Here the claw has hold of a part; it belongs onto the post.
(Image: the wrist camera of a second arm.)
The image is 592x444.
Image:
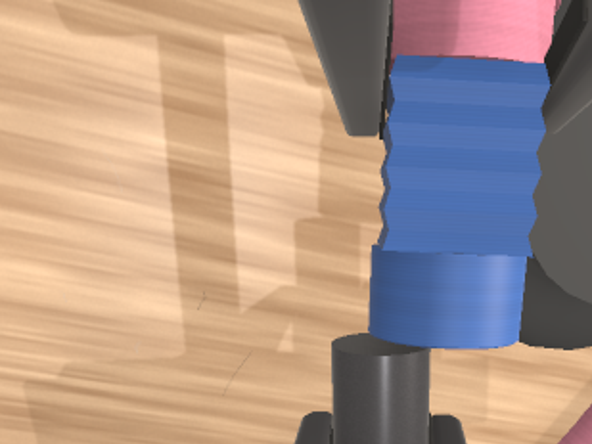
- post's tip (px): [381, 343]
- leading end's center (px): [442, 335]
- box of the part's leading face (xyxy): [368, 323, 518, 349]
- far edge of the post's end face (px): [382, 332]
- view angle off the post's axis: 76.6°
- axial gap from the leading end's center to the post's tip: 1 mm
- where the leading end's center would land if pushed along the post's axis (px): [442, 343]
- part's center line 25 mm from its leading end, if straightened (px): [447, 185]
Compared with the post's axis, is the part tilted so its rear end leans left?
no
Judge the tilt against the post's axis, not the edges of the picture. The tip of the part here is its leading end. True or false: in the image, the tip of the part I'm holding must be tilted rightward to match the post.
True
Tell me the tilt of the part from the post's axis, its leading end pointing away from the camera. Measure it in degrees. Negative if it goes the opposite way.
-3.5
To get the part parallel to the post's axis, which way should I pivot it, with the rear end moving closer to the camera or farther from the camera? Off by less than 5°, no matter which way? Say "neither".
neither
